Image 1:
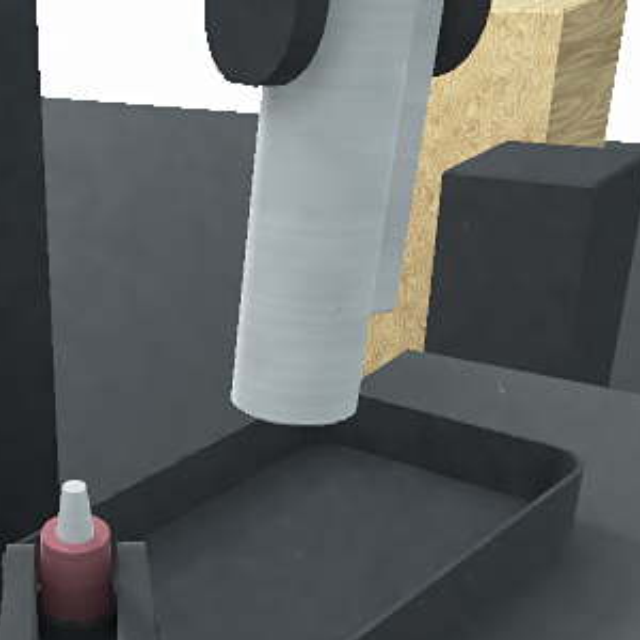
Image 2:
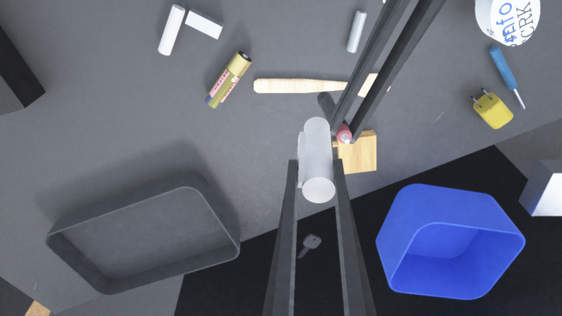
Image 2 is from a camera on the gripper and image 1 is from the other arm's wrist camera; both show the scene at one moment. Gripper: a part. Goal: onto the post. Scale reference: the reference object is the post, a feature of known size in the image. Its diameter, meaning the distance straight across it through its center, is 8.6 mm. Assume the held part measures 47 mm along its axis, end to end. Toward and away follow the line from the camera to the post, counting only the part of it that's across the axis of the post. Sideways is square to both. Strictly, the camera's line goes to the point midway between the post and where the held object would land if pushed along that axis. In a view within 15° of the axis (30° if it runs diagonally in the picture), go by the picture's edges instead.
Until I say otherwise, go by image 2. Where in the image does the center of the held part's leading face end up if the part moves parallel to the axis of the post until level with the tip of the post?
[313, 119]

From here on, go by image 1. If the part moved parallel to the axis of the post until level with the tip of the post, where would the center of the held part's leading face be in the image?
[282, 505]

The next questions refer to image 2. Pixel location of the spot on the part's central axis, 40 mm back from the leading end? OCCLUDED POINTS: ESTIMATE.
[318, 178]

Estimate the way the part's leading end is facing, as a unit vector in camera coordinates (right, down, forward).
[0.07, -0.55, 0.83]

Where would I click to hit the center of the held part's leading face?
[316, 128]

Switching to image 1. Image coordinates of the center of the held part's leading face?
[293, 404]

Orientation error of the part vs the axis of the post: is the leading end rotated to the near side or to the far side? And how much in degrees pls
near side, 10°

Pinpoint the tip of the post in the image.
[74, 486]

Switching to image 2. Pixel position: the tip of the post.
[347, 141]

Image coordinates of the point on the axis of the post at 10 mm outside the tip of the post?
[351, 149]

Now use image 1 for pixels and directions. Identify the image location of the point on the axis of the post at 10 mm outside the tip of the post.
[72, 408]

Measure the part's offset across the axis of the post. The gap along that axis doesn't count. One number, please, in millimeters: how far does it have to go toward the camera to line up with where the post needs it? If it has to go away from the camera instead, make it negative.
-2.2 mm

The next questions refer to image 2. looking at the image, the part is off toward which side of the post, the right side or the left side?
the left side

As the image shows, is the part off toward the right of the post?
No

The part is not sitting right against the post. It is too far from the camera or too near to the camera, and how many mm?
Too near to the camera, by 19.6 mm.

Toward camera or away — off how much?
19.6 mm toward the camera.
